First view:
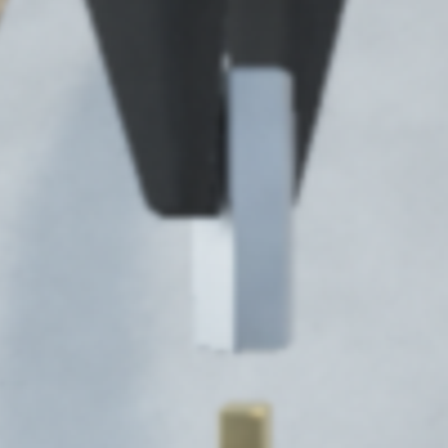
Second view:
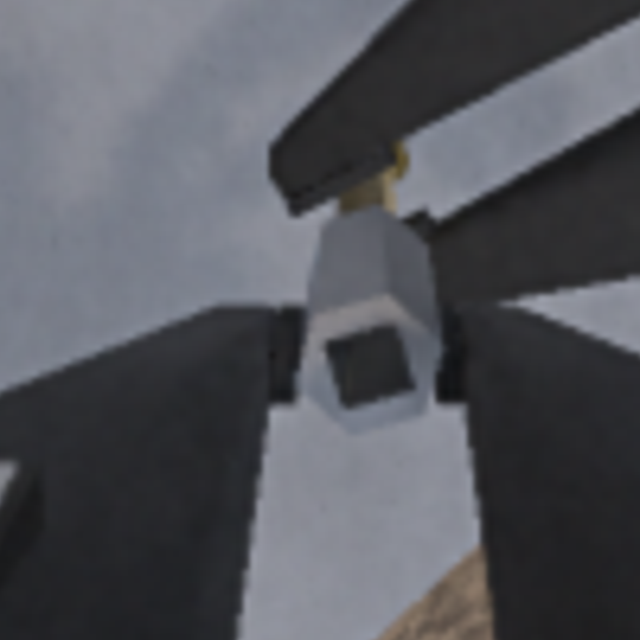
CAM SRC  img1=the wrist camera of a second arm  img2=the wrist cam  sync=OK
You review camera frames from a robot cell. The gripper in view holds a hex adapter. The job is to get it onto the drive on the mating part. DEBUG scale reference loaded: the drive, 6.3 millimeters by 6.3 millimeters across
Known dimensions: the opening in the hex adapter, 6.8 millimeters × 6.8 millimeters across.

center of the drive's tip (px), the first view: (245, 405)
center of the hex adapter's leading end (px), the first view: (245, 345)
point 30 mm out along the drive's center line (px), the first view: (242, 172)
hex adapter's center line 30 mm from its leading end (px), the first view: (242, 111)
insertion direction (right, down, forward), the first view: [0.01, 0.97, 0.24]
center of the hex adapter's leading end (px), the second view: (367, 261)
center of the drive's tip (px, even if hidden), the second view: (368, 243)
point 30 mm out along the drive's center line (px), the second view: (368, 323)
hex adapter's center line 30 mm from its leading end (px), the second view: (369, 349)
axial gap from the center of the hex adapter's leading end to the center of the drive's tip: 7.8 mm
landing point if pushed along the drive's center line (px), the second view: (367, 243)
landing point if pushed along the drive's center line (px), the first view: (245, 405)

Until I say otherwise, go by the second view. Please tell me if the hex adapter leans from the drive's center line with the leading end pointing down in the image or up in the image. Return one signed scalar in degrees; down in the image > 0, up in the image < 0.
0

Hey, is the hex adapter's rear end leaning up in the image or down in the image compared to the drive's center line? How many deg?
0°
